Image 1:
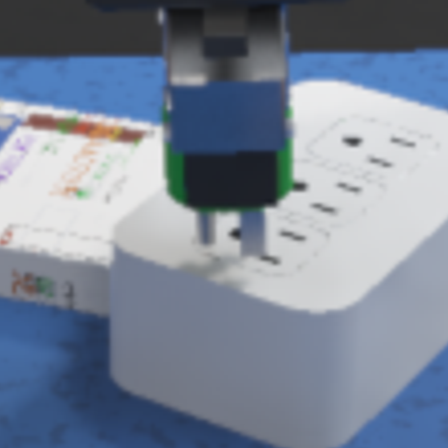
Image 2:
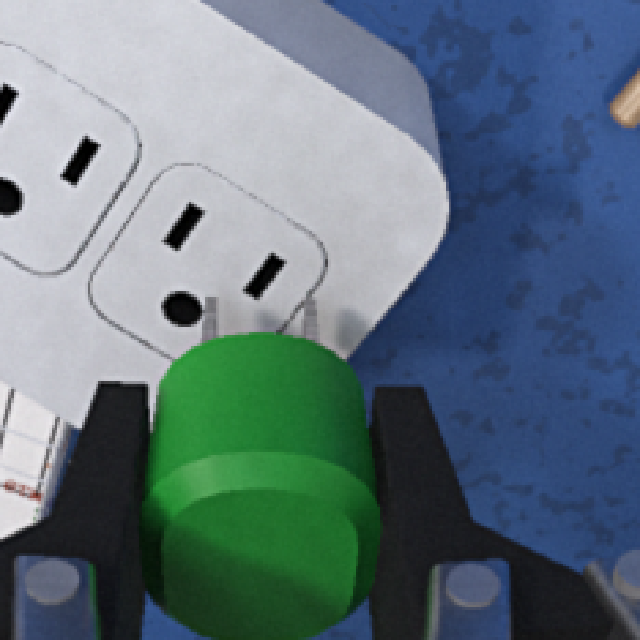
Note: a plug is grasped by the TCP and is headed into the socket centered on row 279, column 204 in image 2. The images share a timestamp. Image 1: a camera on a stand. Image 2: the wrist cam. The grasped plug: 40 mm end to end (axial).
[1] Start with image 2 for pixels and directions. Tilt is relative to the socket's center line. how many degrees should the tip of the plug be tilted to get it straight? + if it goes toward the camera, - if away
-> -2.5°
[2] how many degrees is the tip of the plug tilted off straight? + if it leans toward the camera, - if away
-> +2.5°
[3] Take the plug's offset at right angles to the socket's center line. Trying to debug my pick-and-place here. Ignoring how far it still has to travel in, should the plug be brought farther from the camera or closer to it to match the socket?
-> Closer
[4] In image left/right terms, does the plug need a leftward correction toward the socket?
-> Yes
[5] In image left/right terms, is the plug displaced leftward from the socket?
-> No
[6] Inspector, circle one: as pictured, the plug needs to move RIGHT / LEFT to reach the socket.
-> Left
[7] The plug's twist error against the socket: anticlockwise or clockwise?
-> The twist error is anticlockwise.
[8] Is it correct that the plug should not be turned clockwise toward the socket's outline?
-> No
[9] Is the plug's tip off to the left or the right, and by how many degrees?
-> The left, 7.0°
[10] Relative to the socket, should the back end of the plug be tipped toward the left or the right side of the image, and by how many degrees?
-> Toward the left side, 7.0 degrees
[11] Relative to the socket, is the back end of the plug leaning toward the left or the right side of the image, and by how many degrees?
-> Toward the right side, 7.0 degrees
